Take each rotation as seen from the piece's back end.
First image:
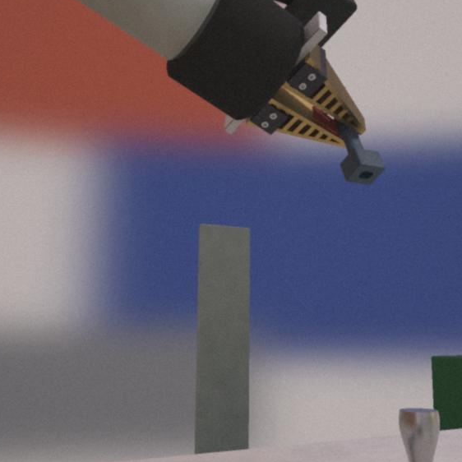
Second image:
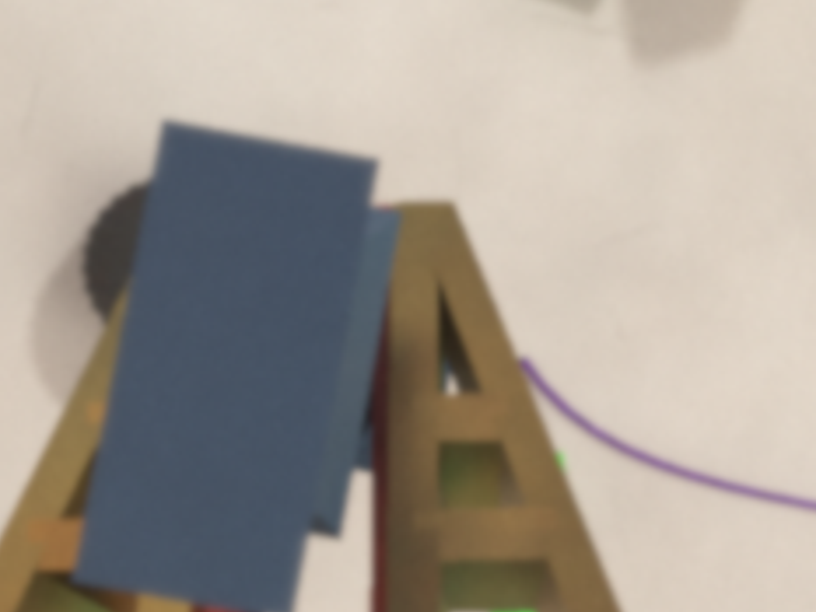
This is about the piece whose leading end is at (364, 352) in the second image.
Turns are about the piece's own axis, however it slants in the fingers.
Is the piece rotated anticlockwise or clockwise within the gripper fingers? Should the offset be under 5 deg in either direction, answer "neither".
Clockwise
